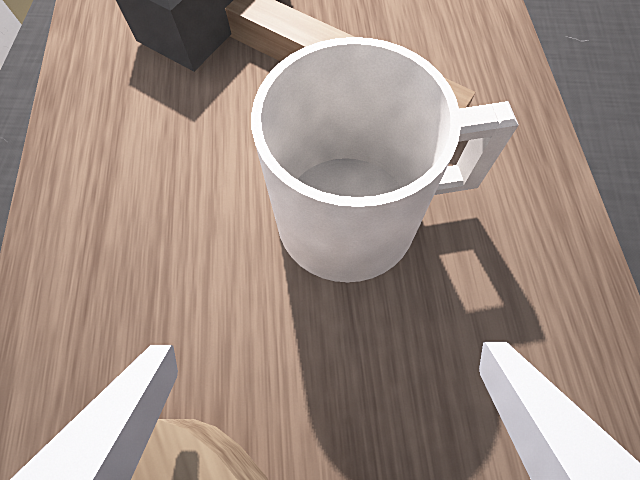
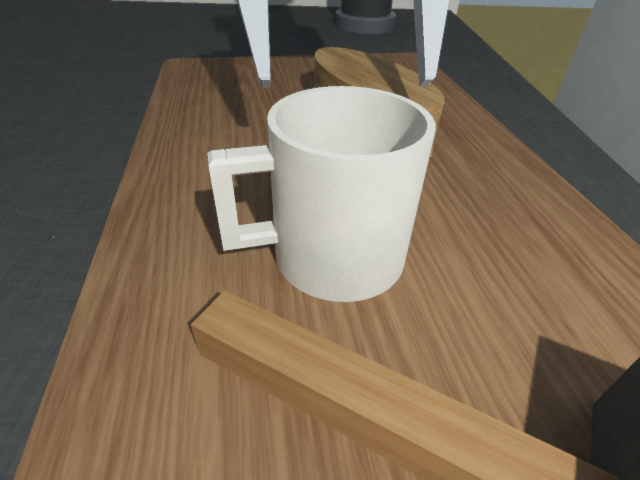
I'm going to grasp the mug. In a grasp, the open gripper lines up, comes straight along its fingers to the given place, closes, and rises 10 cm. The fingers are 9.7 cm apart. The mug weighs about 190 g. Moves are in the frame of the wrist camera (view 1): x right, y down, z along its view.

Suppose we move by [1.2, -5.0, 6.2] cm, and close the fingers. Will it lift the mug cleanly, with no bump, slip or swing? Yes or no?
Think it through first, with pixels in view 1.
Open fingertips: [245, 214] and [454, 211]
Their height above the table: 3.0 cm
Way in: clear.
The fingers overlap it by 4.0 cm from their tips.
Width at the pads: 7.1 cm
Once gripped, the pads press on it about 20° from head-on.
Weight: about 190 g
Center of mass: [362, 179]
The pads can hold that.
Answer: Yes

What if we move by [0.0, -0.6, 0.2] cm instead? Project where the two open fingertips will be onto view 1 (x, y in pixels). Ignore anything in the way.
[178, 339] and [478, 336]

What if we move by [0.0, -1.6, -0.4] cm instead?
[171, 309] and [486, 306]

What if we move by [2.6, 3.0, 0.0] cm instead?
[257, 453] and [563, 452]

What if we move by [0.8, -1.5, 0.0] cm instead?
[201, 311] and [507, 308]

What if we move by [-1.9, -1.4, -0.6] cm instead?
[107, 316] and [427, 313]

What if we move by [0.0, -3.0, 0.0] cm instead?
[175, 264] and [481, 261]

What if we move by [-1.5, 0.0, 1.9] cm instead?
[152, 343] and [419, 341]

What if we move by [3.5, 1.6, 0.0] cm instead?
[285, 408] and [592, 406]
